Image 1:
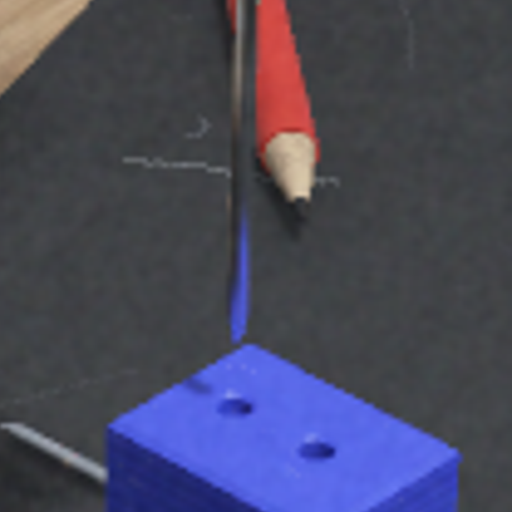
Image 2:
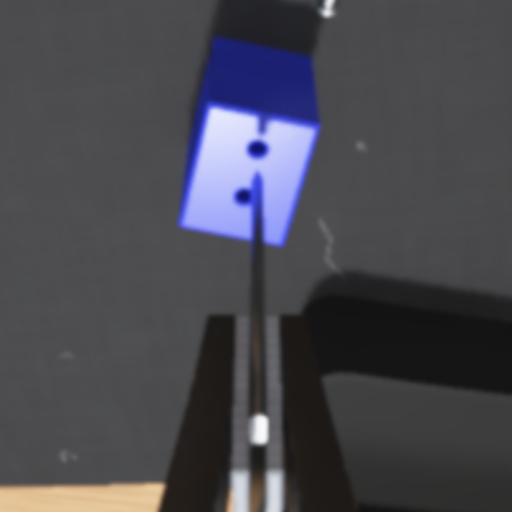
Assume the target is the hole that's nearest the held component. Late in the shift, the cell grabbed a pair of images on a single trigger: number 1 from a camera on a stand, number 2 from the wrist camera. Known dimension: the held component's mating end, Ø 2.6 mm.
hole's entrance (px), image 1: [234, 404]
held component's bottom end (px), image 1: [236, 342]
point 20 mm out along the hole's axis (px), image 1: [239, 258]
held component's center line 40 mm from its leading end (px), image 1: [246, 34]
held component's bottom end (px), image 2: [257, 170]
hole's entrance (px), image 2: [257, 149]
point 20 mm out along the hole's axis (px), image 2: [257, 201]
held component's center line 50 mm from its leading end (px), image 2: [257, 330]
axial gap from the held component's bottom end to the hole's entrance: 9 mm
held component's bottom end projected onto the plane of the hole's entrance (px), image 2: [257, 149]
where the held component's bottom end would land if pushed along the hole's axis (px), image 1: [234, 404]
